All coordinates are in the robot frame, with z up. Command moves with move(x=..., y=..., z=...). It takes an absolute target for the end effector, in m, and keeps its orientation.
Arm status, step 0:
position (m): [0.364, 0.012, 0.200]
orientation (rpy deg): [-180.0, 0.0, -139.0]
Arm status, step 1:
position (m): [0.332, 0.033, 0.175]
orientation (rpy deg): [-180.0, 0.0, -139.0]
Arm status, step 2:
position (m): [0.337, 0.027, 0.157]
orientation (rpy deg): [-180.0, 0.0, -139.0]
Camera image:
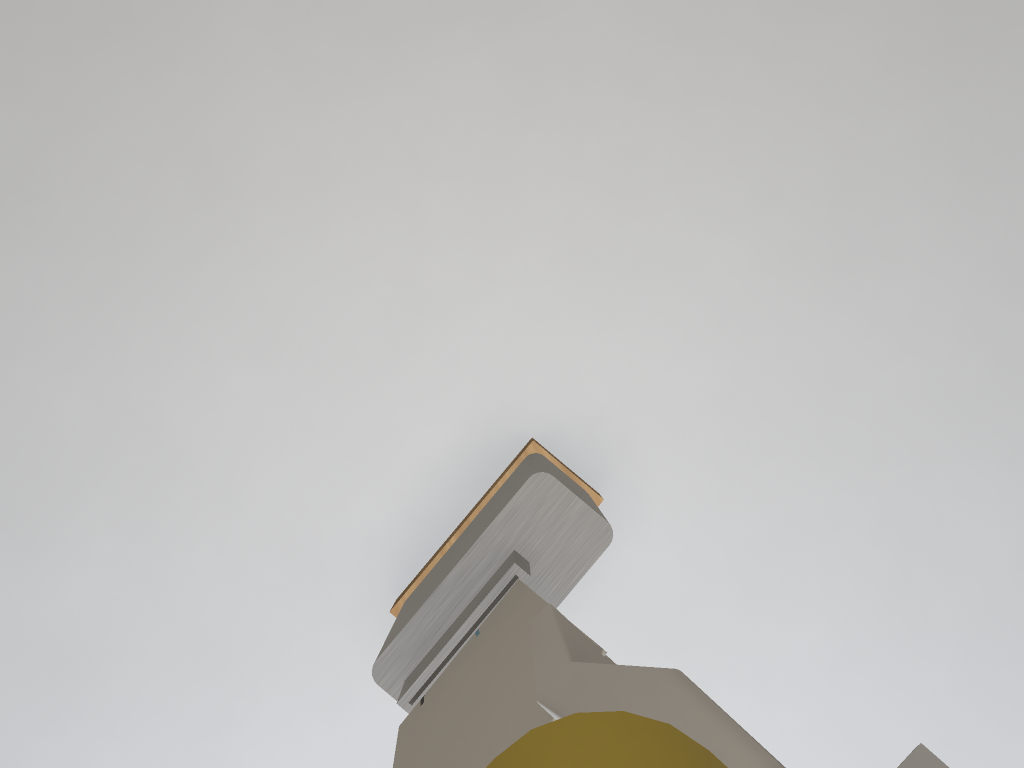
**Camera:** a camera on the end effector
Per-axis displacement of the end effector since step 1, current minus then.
[0.005, -0.006, -0.018]

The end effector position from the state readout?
[0.337, 0.027, 0.157]

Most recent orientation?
[-180.0, 0.0, -139.0]
